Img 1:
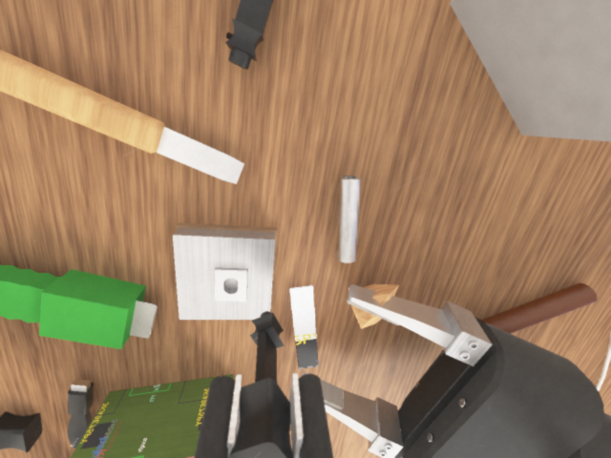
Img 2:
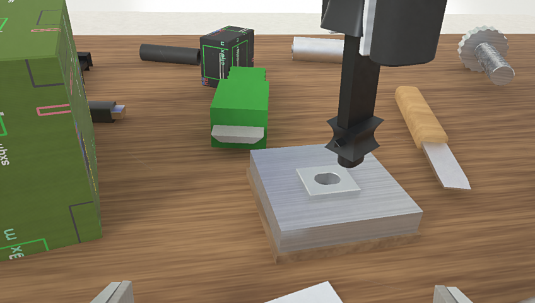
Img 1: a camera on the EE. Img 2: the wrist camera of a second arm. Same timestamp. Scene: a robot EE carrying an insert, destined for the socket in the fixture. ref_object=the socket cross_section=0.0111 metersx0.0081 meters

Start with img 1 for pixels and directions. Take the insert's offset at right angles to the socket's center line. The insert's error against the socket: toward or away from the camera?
Away
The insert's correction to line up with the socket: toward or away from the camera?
Toward
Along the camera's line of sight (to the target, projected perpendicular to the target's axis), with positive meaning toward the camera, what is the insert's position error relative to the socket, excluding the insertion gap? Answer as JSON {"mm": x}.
{"mm": -1.9}
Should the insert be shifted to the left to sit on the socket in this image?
Yes
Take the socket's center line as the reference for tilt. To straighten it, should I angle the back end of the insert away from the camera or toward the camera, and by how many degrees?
Toward the camera, 4 degrees
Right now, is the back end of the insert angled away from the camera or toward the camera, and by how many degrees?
Away from the camera, 4 degrees
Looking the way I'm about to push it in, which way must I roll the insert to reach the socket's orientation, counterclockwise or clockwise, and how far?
Clockwise, 27°.
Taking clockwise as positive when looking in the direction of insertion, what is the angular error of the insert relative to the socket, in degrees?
-27°
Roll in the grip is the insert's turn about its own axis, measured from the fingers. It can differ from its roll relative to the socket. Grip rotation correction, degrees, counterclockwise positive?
-27°
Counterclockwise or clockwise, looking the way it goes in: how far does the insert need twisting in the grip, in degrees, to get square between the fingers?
clockwise, 27 degrees
